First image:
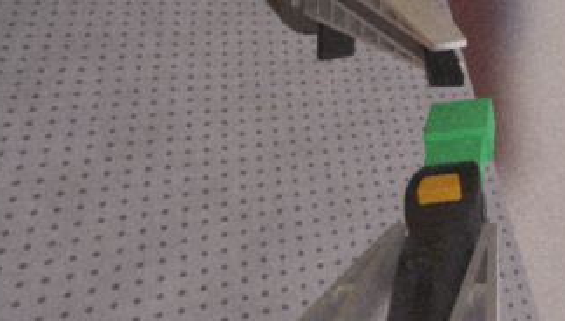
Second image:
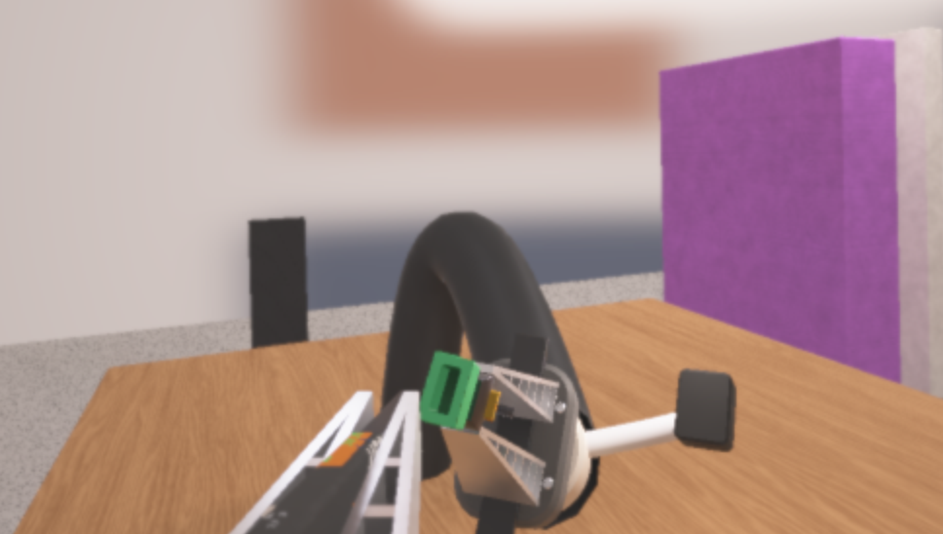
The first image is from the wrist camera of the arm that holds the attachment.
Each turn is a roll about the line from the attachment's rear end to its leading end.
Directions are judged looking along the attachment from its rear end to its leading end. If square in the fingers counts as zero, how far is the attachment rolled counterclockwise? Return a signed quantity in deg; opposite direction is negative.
4
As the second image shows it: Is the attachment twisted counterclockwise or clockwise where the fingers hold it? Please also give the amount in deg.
Clockwise, 4°
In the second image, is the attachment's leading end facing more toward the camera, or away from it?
Toward
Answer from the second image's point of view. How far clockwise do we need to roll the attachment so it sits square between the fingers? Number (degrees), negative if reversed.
-4
